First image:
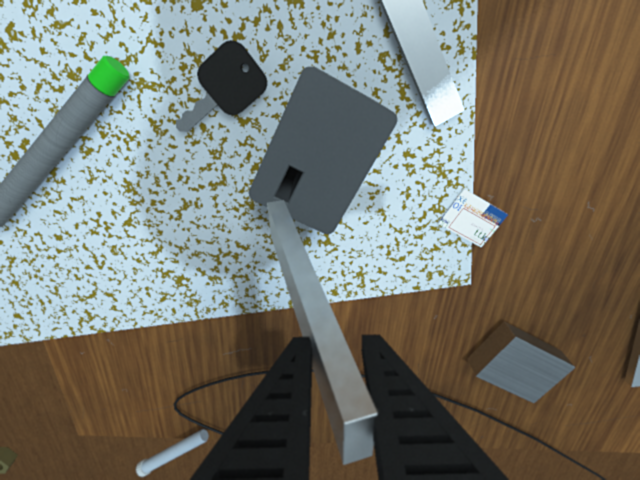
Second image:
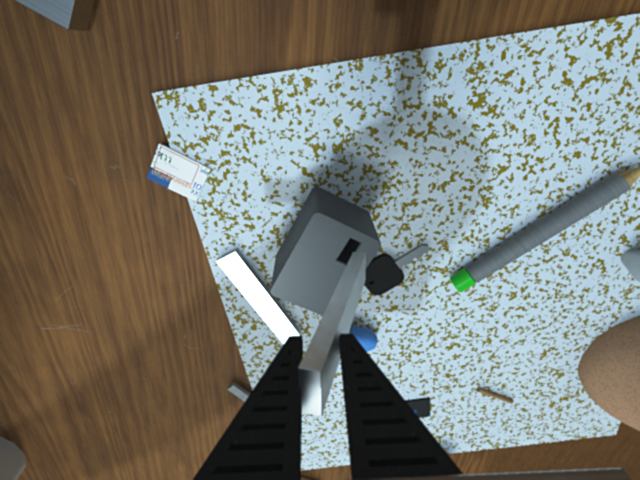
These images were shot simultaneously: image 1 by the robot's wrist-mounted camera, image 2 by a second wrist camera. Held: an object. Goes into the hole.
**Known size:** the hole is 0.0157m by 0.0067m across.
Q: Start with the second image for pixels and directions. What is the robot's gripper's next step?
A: Tilt the object's rear end 13.9° right and 11.4° away from the camera, pivoting on its tip. Roll it 29.6° clockwise, as seen from its rear end. Shift the object 4 mm left and 5 mm away from the camera. Then guide it straight in.
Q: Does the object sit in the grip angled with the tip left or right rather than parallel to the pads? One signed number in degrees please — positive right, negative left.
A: 15.8
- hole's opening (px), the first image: (288, 185)
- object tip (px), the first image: (277, 218)
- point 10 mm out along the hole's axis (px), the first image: (286, 192)
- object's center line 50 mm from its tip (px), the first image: (309, 306)
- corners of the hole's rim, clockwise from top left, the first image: (289, 166), (303, 173), (288, 203), (274, 196)
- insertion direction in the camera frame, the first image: [0.00, -0.43, 0.90]
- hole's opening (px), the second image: (348, 251)
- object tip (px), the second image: (359, 266)
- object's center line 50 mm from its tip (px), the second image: (338, 319)
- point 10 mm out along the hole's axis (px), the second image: (350, 260)
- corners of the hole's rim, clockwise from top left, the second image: (350, 238), (360, 243), (346, 264), (336, 260)
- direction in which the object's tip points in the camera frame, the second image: [0.25, -0.33, 0.91]
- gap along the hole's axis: 25 mm
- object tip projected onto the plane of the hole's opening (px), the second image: (353, 242)
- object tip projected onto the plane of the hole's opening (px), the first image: (283, 197)
